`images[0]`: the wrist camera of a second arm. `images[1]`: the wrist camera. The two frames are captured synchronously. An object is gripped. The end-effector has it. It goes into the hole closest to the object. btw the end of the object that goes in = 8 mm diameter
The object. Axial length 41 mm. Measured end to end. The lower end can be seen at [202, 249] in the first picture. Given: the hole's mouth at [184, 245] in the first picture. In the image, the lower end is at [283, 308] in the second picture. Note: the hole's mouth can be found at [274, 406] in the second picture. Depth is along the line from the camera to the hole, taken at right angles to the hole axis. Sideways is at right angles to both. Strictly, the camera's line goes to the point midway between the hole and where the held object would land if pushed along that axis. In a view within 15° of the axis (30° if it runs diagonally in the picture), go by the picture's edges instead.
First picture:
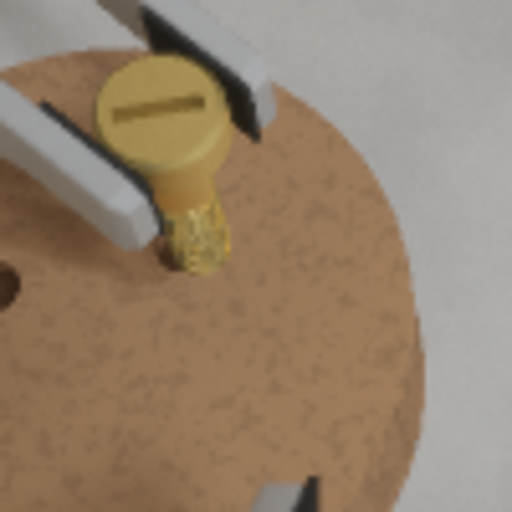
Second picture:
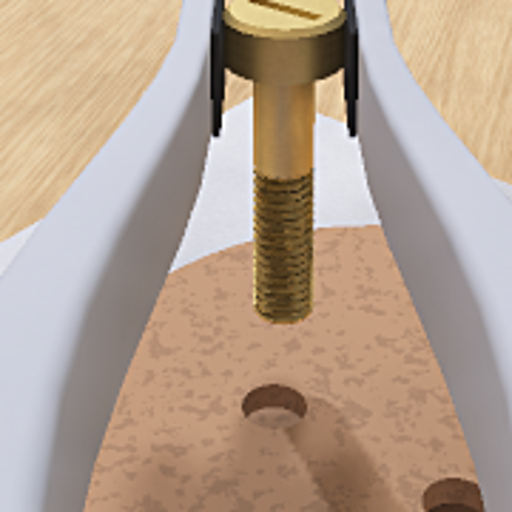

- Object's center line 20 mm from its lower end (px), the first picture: [182, 186]
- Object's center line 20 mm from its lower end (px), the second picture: [283, 166]
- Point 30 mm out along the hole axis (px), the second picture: [277, 194]
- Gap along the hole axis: 10 mm
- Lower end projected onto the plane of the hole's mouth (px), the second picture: [282, 372]
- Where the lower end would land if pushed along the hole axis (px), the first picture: [214, 277]
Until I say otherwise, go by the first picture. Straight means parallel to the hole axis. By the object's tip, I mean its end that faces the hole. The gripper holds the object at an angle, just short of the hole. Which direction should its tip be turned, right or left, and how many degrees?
Right, 2 degrees
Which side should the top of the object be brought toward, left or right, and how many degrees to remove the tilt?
Left, 2°
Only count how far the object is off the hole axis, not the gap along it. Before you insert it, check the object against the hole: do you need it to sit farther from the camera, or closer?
Farther
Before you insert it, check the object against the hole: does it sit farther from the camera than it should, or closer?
Closer
